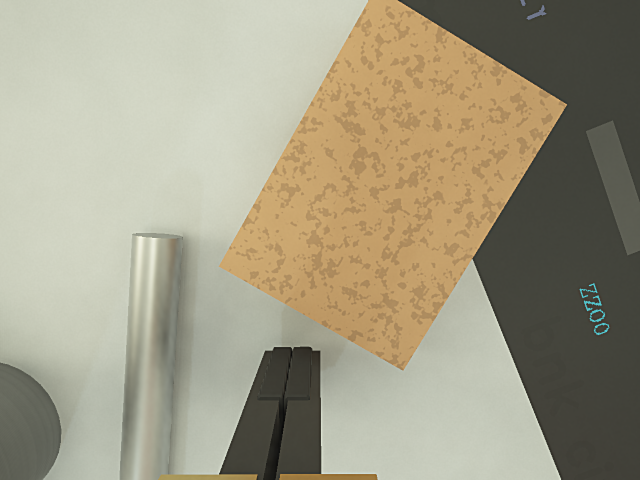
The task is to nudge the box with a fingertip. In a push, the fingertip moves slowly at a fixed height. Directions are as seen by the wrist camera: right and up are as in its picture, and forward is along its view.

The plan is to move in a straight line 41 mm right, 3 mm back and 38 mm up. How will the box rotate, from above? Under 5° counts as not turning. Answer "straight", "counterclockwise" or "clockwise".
counterclockwise
